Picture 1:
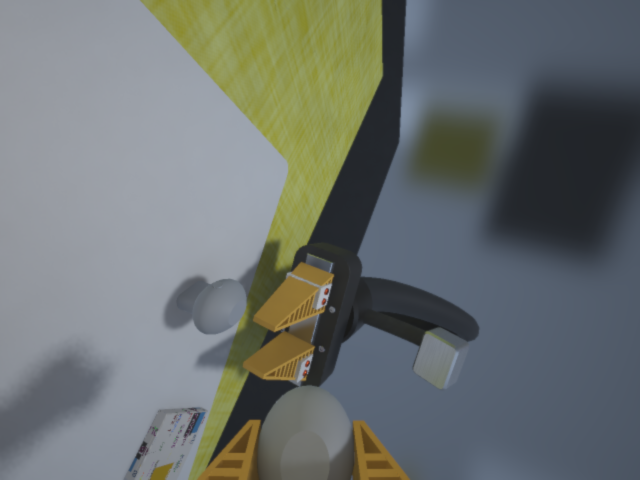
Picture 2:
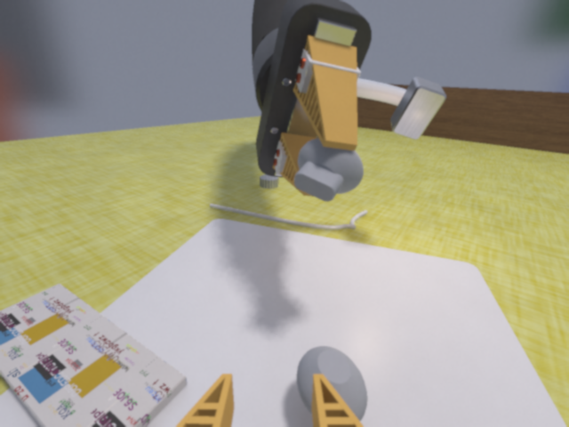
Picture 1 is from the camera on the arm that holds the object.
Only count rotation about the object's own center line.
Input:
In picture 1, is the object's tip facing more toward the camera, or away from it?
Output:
away
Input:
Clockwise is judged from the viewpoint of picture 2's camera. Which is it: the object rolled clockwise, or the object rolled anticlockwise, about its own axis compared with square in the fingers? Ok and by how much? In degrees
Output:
anticlockwise, 4°
